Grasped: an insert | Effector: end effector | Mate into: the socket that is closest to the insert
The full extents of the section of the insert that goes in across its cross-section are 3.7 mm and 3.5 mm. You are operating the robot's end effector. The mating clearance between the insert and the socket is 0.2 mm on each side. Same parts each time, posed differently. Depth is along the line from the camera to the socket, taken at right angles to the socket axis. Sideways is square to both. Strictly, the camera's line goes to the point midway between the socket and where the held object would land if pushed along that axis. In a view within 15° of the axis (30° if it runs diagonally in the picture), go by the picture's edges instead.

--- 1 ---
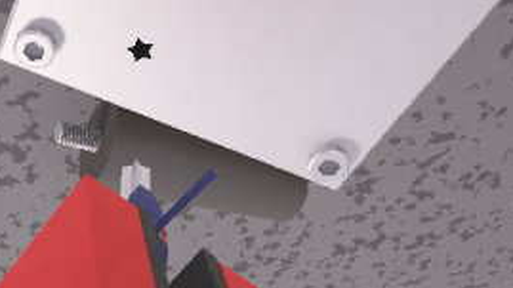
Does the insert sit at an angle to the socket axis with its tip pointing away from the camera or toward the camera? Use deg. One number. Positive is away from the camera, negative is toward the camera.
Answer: 7
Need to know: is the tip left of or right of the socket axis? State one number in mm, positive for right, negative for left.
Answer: 1.4
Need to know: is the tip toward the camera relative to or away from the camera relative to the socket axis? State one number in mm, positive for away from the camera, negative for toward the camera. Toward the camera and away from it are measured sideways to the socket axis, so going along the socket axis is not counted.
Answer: 0.5
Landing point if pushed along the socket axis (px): (149, 53)

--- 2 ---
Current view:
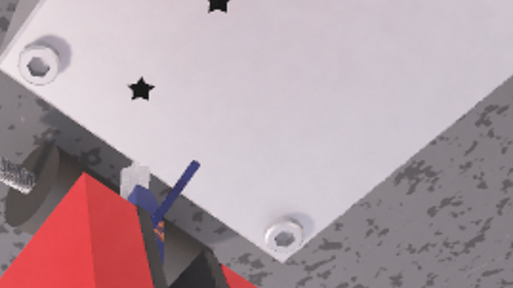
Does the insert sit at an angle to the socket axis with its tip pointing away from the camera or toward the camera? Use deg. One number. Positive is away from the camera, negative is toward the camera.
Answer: 0
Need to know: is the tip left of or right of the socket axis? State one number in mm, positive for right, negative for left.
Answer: -0.3
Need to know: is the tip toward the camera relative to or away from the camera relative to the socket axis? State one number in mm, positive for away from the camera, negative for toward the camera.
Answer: -1.7
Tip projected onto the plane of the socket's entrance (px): (139, 80)

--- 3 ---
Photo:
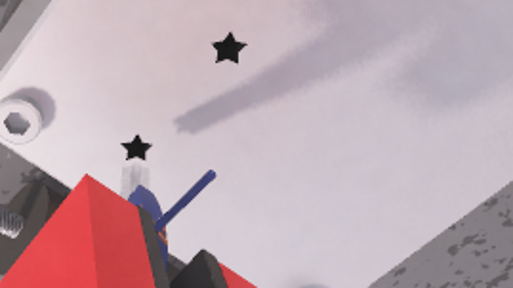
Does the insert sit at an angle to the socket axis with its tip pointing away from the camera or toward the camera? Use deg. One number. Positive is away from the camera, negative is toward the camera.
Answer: 0
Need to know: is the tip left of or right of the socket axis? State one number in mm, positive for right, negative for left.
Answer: 0.0
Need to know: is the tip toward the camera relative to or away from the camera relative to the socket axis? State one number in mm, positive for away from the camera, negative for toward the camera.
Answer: 0.0
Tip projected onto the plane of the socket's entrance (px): (136, 148)

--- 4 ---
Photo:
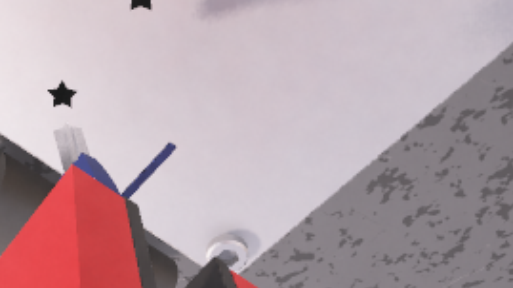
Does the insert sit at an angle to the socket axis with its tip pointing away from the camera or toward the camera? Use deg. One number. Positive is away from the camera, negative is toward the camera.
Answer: -7
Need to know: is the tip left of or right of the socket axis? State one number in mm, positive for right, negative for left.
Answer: 1.6
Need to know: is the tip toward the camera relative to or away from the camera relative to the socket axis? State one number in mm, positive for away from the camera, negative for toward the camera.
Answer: -3.1
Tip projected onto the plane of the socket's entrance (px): (76, 78)

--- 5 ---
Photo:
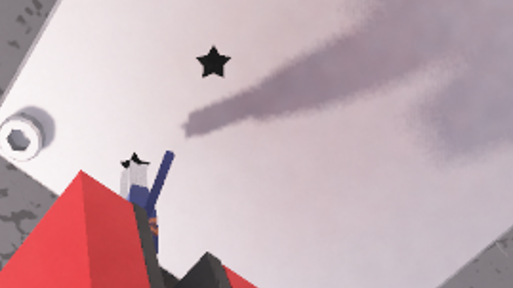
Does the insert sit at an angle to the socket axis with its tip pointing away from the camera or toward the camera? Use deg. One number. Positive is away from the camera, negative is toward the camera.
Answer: -2
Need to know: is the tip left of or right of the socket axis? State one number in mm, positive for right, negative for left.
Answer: 0.3
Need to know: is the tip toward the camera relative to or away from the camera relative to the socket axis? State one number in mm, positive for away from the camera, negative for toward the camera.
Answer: -2.5
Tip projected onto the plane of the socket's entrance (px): (144, 153)

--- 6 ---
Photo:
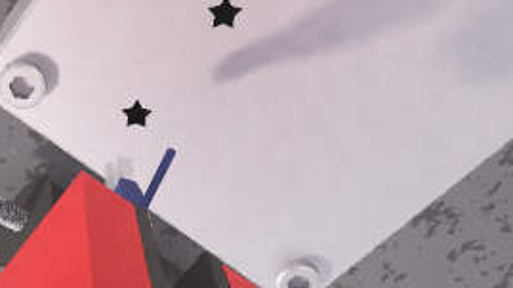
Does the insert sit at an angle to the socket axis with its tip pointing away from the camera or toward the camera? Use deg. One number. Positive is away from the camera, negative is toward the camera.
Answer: -4
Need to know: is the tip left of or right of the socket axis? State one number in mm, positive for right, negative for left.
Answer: -1.8
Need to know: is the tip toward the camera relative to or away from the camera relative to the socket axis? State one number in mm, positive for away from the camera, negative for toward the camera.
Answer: 1.4
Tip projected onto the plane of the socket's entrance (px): (123, 123)
